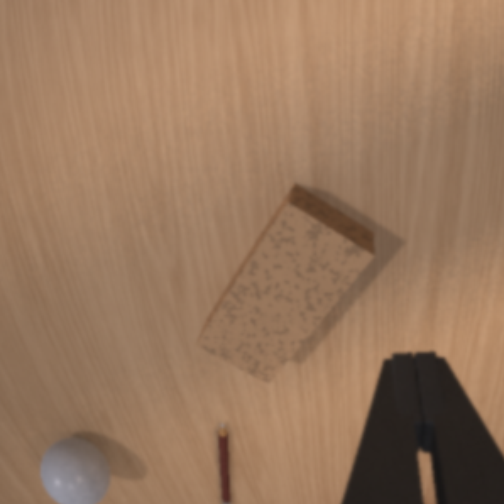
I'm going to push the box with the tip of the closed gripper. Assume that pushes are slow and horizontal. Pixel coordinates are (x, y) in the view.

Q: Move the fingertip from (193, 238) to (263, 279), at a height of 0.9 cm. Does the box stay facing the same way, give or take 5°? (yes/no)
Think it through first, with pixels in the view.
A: In the view, it goes mostly right.
The center of mass is at (279, 291). Projected to the push's height, it's at (280, 286).
The push's line passes through the center of mass.
Pushing right, through the center of mass, slides it with almost no turn.
Answer: yes
